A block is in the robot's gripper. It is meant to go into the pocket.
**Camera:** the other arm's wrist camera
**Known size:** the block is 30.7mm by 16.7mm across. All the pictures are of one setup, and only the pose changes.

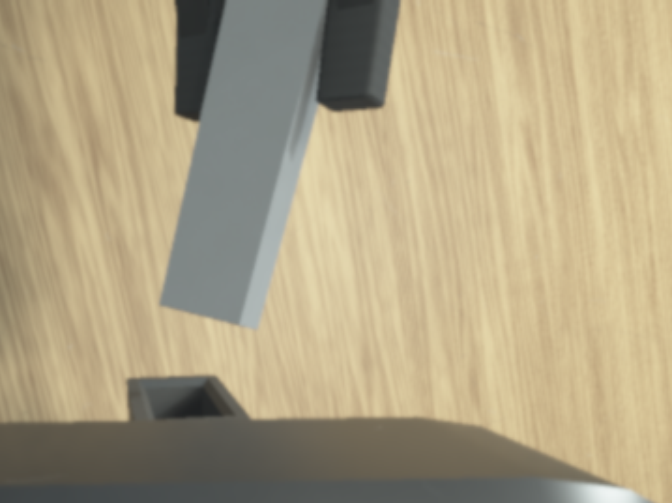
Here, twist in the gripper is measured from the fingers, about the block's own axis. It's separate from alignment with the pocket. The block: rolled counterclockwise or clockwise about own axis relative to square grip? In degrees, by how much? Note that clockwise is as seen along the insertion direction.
Counterclockwise, 19°
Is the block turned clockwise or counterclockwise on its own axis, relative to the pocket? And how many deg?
Clockwise, 25°
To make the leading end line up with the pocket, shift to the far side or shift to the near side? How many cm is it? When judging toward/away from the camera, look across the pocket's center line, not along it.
Far side, 1.54 cm
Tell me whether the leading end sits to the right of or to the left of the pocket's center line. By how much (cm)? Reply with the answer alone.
Right, 0.75 cm
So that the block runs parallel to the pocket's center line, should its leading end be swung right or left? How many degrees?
Right, 13°
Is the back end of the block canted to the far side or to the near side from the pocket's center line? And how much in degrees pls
Far side, 8°
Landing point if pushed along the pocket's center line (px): [211, 415]
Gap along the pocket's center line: 2.29 cm

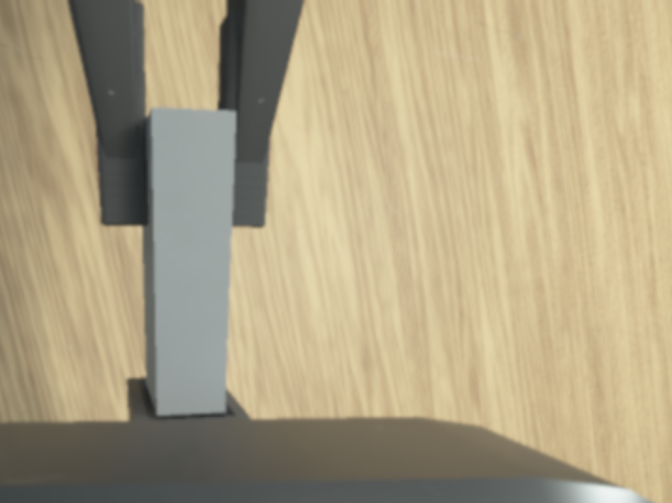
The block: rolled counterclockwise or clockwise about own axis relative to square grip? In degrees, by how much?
0°
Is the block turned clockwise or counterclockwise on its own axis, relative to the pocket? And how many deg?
0°
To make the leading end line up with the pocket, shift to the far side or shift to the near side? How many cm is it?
0.00 cm
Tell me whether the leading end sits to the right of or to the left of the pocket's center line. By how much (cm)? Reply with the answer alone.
0.00 cm
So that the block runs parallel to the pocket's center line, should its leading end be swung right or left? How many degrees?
0°
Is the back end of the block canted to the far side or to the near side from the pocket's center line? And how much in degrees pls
0°
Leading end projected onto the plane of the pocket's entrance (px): [181, 396]
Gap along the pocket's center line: 0.02 cm

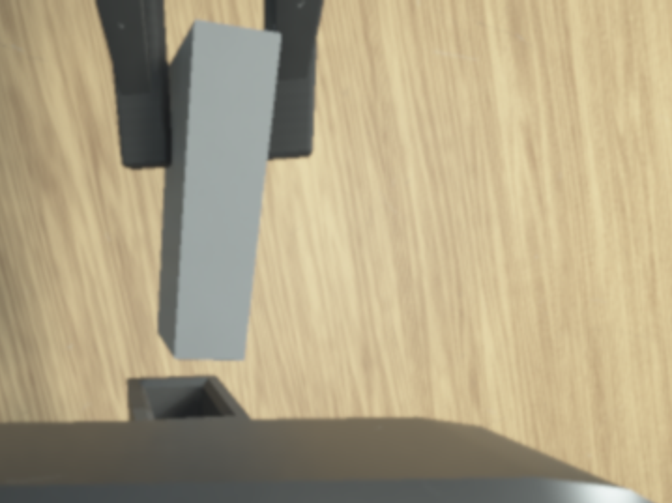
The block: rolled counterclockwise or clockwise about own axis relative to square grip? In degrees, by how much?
Counterclockwise, 21°
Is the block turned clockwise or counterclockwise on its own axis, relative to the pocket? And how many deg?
Counterclockwise, 1°
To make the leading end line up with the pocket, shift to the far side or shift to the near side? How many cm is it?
0.00 cm
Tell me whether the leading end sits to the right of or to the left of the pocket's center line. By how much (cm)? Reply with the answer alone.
Right, 0.38 cm
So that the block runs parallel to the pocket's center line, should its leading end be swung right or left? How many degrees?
Right, 4°
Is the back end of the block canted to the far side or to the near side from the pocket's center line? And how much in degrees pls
0°
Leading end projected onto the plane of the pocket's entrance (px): [195, 396]
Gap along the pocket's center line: 1.36 cm

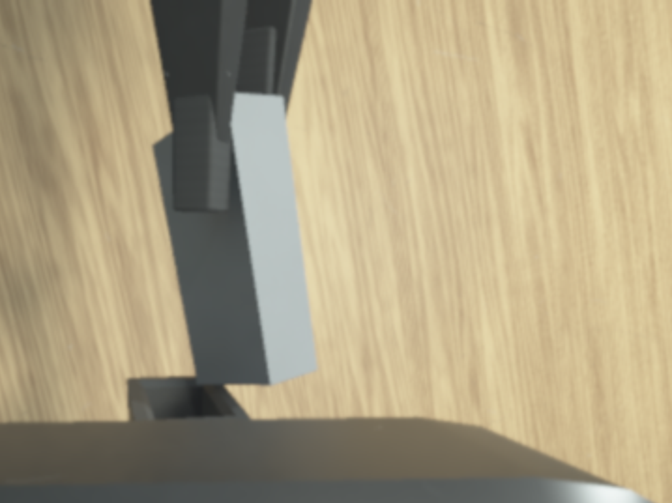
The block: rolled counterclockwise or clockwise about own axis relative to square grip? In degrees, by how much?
Clockwise, 28°
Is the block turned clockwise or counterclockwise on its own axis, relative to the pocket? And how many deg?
Counterclockwise, 27°
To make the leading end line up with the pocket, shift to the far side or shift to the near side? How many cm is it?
Near side, 0.51 cm
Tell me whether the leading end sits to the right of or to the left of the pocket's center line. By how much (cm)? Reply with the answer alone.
Right, 1.93 cm
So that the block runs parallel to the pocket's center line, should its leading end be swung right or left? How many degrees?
Left, 12°
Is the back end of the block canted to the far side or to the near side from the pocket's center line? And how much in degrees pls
Far side, 7°
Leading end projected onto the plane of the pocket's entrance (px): [253, 392]
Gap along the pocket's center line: 0.42 cm
